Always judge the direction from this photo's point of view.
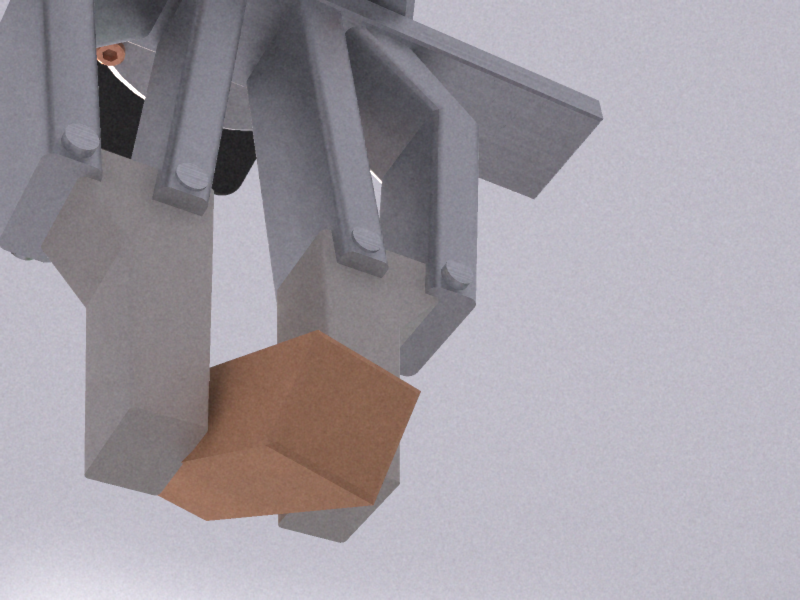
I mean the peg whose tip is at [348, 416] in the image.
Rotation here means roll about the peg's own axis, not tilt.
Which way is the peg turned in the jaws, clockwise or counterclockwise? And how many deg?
clockwise, 13°
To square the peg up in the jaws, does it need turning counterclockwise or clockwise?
counterclockwise
